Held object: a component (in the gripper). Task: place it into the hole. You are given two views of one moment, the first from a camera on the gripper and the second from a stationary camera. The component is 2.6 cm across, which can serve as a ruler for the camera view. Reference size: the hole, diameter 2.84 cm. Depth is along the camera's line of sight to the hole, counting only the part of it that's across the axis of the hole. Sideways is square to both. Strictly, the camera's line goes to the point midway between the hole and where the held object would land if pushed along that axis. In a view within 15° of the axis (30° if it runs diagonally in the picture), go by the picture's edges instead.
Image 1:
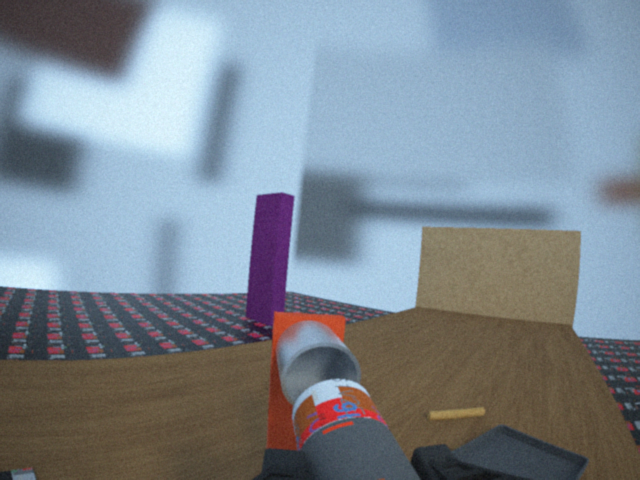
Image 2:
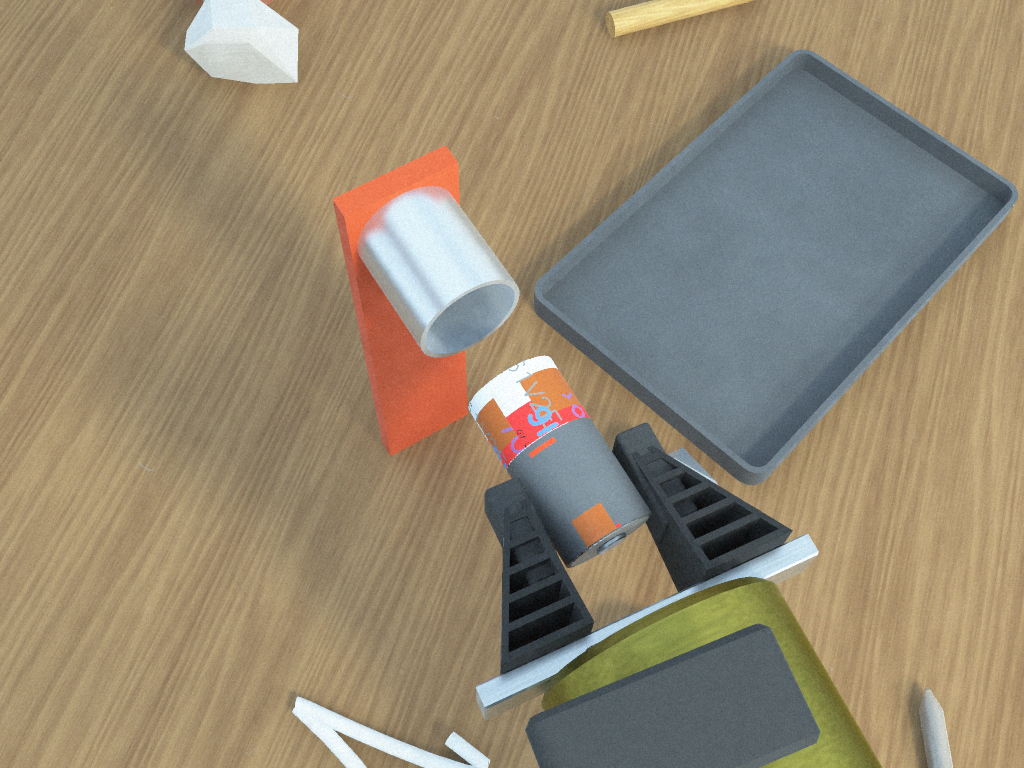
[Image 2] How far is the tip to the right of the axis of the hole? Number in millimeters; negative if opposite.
-1.2

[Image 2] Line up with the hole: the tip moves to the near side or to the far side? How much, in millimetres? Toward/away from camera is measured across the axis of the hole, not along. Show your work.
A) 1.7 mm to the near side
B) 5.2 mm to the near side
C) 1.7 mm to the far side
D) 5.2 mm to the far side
Image 2: tip at [509, 383], hole at [470, 319]
Image 1: tip at [332, 411], hole at [321, 380]
Let g be the gap along the axis, d the offset away from image 2's camera, and s the offset to the right in image 2
s ≈ -1.2 mm
In image 2 it looks 20.0 mm out along the axis: 0.9 g + 0.44 d = 20.0
In image 1 it looks 11.1 mm out along the axis: 0.46 g + 0.87 d + 0.19 s = 11.1
Solving: g = 21.4 mm, d = 1.7 mm
So: A

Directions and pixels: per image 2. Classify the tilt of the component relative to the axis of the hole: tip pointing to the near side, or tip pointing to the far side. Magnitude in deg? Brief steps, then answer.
Tip at [509, 383]
50 mm back along its center line: [610, 541]
If it were straight, that would be at [614, 534]
The difference has a component of 4.8 px to the far side
At about 0.9 px/mm, that's 4.8 / 0.9 = 5.3 mm
Its rear end leans asin(5.3 / 50) = 6° that way, so its tip points to the near side
So: near side, 6°

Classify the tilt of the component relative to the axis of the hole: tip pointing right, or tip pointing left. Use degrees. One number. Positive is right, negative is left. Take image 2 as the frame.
+2
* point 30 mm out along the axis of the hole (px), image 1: [341, 419]
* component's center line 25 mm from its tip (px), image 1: [352, 464]
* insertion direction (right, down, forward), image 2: [-0.53, -0.76, 0.38]
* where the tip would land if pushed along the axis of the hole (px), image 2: [468, 324]
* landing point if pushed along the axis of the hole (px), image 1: [319, 384]

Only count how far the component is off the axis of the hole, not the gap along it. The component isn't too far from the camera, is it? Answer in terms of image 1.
Yes, it is.

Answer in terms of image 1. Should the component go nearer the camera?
Yes

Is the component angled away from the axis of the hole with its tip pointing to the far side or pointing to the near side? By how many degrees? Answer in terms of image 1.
near side, 6°

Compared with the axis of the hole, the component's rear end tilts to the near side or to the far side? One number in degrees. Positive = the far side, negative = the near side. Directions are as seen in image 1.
+6
